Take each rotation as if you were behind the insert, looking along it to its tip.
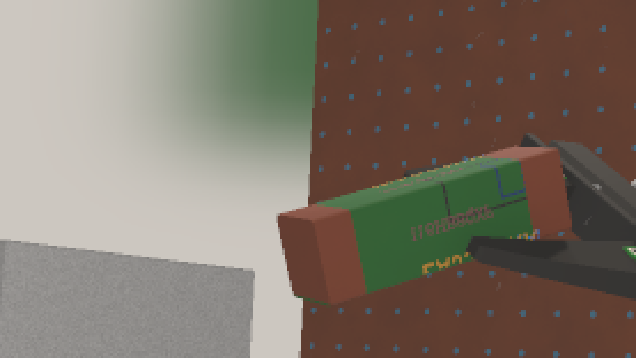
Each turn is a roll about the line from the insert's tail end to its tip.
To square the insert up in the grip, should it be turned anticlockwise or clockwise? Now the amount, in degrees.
29° anticlockwise
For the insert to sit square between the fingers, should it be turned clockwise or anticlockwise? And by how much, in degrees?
29° anticlockwise
